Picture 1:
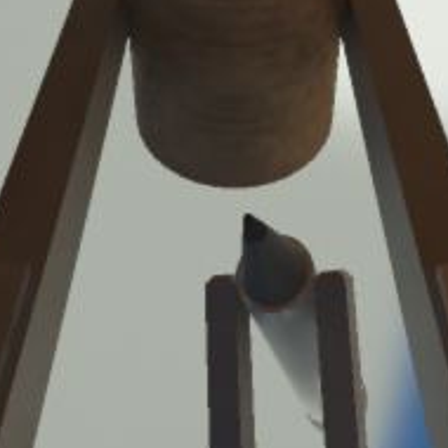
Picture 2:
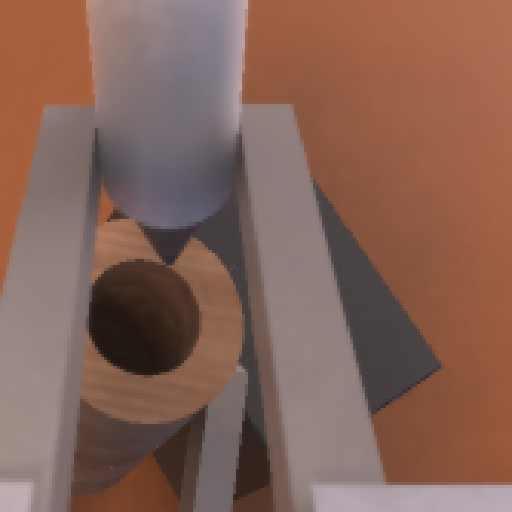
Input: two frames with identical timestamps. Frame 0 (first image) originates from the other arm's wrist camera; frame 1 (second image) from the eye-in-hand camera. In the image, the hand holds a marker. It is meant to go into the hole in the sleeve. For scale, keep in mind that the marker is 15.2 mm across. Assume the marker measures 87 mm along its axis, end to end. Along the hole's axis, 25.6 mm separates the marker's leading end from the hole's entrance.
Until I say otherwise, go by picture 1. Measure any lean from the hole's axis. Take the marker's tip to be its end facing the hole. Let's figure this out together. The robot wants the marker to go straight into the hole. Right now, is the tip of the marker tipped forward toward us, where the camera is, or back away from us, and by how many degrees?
Forward toward us, 7.5 degrees.

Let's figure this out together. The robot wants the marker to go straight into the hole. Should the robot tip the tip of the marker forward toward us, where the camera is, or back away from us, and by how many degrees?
Back away from us, 7.5 degrees.

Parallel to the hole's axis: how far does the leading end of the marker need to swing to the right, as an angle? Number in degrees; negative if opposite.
14.9

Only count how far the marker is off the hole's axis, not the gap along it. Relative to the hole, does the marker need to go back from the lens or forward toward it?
Back from the lens, 1.0 mm.

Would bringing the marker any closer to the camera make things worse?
Yes

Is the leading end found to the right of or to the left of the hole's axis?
Right
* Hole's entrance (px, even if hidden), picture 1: (234, 108)
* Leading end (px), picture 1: (247, 216)
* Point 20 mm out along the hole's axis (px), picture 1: (234, 190)
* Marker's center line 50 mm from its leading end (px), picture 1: (305, 337)
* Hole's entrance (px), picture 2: (143, 316)
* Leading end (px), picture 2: (169, 260)
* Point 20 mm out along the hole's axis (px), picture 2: (177, 270)
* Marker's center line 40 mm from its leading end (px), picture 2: (167, 64)
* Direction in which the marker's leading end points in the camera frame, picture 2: [0.04, 0.64, 0.77]
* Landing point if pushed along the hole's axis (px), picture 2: (127, 319)
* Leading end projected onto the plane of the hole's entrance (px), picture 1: (249, 113)

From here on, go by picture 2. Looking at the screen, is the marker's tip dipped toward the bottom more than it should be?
Yes

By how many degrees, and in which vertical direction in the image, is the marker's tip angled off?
8.9° down
